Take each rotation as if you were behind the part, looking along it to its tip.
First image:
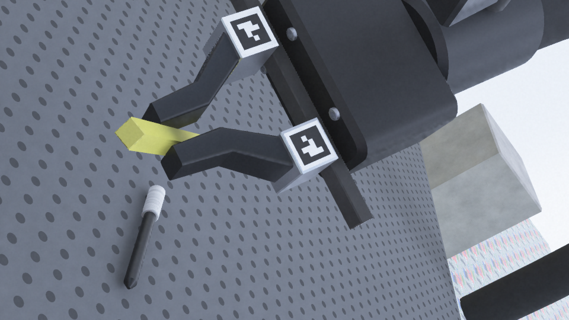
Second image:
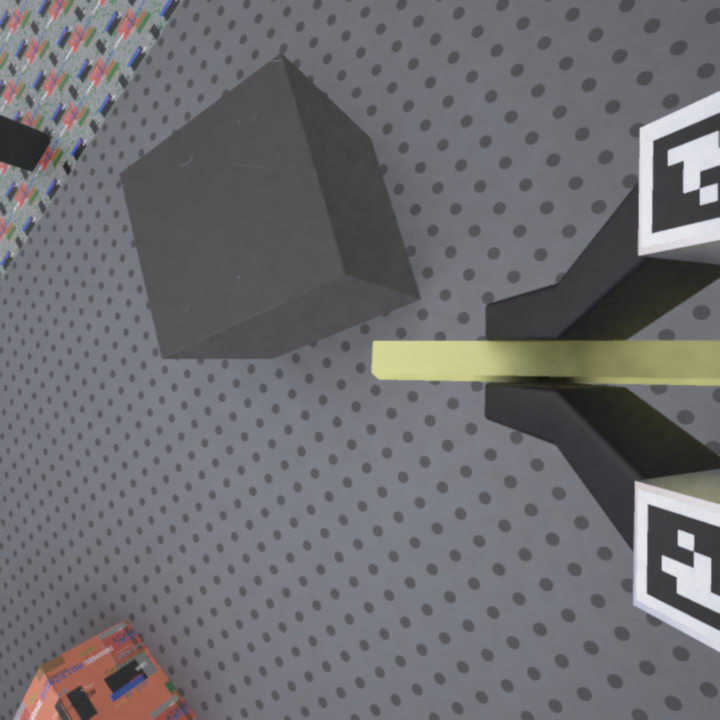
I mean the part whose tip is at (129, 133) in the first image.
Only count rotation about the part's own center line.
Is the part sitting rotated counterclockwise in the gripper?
no
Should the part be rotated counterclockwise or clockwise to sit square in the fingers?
counterclockwise
